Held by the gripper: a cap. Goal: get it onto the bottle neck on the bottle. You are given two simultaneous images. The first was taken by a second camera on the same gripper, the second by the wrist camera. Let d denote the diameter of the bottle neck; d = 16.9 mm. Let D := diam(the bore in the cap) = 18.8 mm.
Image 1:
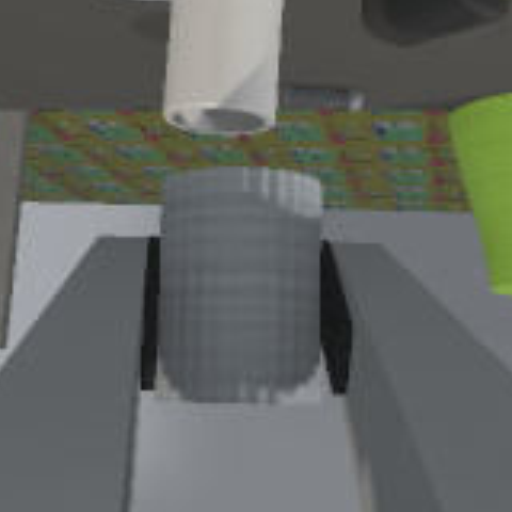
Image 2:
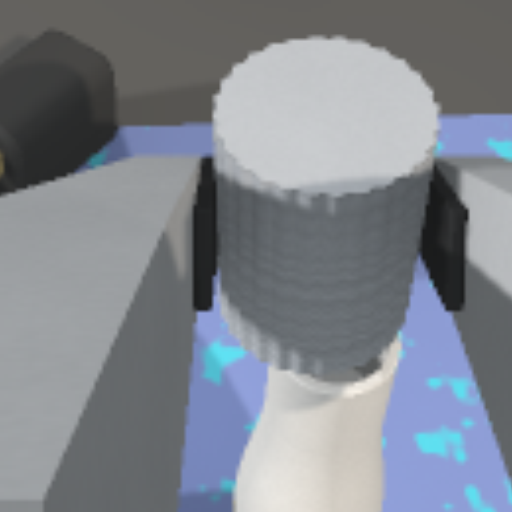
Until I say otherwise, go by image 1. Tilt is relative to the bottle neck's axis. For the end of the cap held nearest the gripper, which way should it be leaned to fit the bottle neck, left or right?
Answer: left
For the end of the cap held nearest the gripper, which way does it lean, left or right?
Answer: right
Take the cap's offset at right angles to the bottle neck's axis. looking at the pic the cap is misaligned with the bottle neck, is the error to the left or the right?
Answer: to the right
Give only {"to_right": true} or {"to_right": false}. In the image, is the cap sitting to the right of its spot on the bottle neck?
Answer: {"to_right": true}
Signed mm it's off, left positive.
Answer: -3.9 mm
